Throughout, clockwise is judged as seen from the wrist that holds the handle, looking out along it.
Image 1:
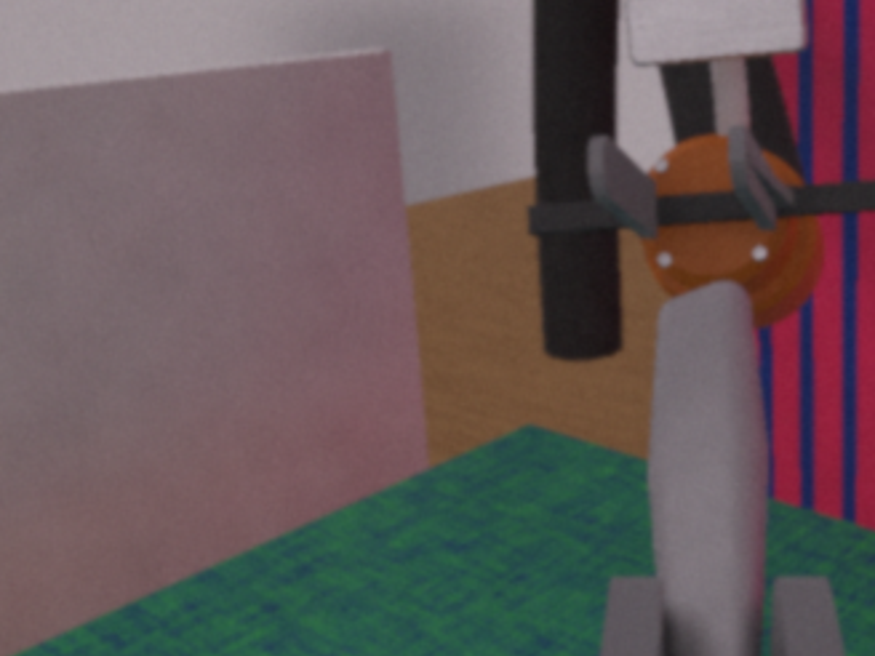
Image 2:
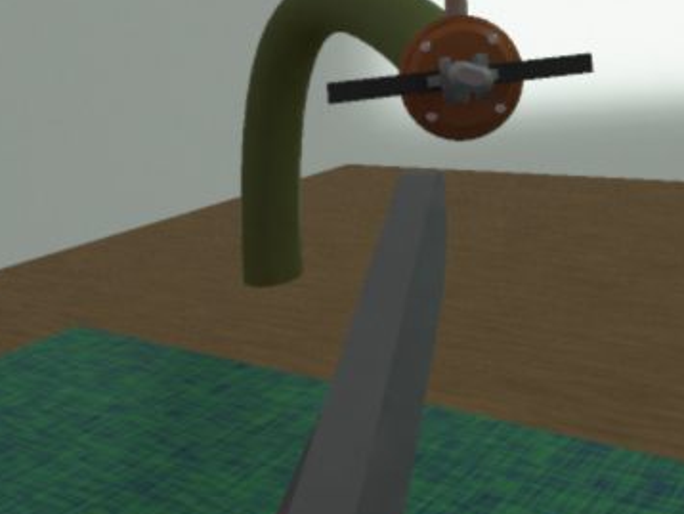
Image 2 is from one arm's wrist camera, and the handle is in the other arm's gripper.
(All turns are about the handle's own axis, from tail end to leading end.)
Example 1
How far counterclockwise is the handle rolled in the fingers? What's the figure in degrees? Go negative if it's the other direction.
22.6
